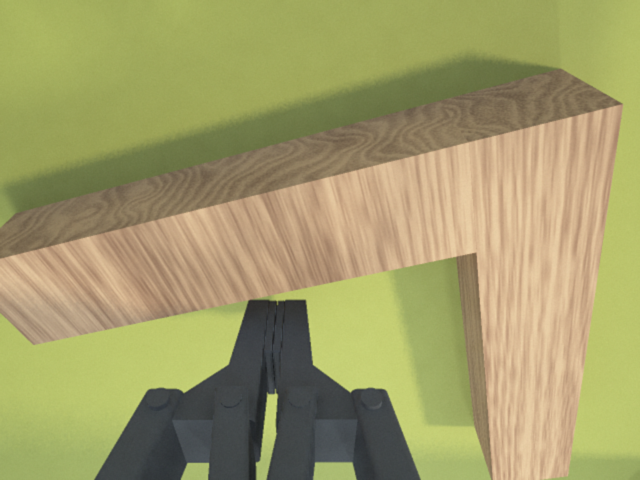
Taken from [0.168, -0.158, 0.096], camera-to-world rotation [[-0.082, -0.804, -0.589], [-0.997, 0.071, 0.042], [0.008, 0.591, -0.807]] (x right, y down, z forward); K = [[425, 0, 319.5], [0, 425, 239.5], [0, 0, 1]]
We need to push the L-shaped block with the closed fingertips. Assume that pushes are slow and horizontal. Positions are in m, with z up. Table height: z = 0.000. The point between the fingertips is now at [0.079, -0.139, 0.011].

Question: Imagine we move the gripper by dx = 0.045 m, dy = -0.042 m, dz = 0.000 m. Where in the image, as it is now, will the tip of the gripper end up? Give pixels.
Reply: [439, 168]

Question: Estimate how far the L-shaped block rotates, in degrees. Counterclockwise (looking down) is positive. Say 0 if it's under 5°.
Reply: -21
